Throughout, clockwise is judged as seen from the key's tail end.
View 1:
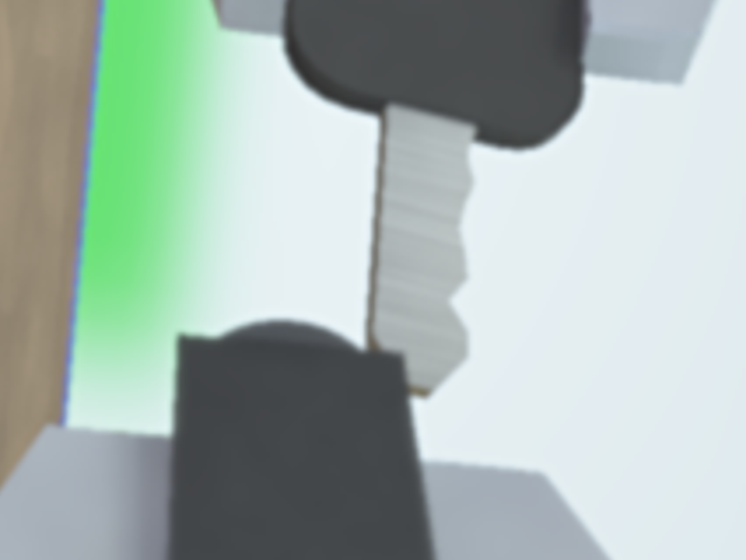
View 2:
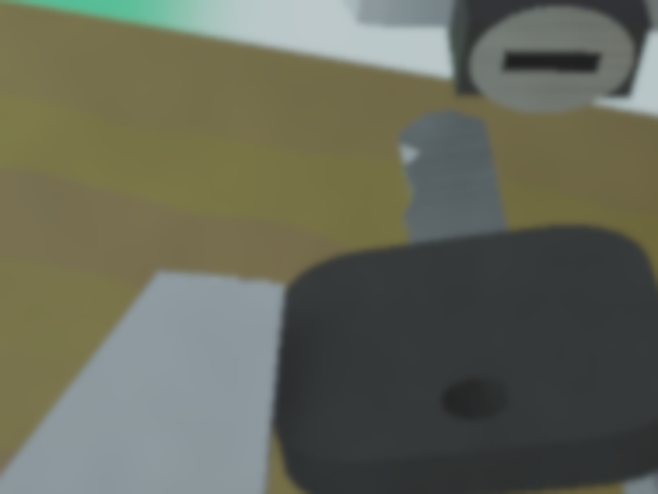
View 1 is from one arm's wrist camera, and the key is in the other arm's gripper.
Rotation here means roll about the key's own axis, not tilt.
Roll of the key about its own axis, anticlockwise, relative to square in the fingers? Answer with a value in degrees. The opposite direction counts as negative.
15
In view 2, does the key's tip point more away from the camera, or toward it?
away
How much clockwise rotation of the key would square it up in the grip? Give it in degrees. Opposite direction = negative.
15
